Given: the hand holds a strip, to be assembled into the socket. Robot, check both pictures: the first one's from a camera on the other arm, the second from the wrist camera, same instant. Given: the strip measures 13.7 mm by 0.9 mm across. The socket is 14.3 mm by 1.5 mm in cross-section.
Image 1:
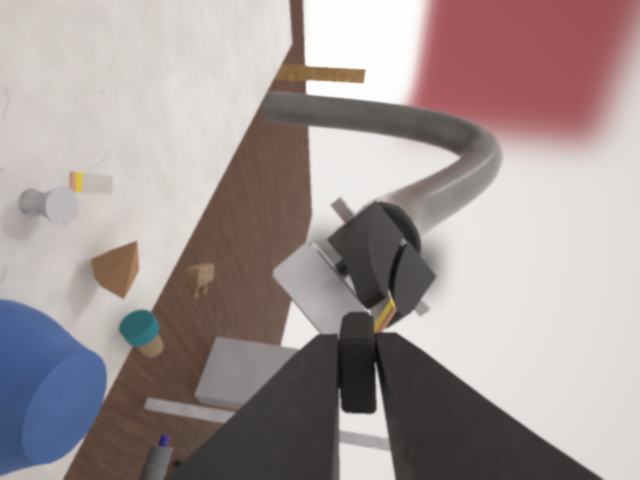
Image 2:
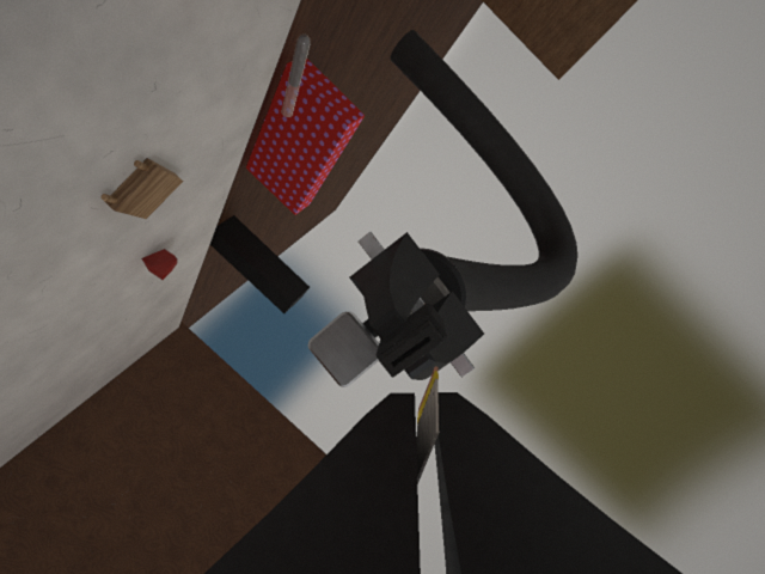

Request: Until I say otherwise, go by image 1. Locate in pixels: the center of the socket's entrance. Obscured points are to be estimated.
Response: (359, 339)

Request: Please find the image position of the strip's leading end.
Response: (385, 325)

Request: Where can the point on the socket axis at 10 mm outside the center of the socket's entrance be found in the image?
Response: (360, 326)

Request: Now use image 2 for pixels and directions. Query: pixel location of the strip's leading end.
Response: (428, 388)

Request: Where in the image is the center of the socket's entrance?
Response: (410, 351)

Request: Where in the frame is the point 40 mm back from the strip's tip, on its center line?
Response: (425, 462)

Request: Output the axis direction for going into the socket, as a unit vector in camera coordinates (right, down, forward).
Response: [0.08, -0.18, 0.98]

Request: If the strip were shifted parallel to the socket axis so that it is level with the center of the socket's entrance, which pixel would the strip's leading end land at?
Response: (427, 374)

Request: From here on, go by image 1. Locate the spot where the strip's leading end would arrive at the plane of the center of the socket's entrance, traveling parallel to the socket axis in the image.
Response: (386, 338)

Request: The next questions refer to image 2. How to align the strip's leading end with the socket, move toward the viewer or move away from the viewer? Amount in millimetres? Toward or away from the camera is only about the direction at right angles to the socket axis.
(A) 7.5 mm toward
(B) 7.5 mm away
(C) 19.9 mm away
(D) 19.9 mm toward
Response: A

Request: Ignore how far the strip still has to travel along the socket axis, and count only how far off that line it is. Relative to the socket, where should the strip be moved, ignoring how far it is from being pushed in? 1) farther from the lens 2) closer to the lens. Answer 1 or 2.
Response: 2

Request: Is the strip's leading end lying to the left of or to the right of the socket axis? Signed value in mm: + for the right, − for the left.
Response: 5.0

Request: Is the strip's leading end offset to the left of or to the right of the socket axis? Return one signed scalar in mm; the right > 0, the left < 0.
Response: 5.0

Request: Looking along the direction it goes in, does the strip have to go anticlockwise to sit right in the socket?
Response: No

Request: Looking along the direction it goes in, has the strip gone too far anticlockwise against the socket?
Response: Yes

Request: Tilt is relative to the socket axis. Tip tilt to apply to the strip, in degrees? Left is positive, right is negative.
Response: +2°

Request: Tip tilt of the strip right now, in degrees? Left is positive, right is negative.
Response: -2°

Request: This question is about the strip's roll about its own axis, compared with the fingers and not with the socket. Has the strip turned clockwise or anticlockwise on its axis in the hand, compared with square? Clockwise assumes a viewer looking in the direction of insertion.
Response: clockwise

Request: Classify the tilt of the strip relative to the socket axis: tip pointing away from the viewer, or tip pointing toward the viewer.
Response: away

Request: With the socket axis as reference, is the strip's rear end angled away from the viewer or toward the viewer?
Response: toward
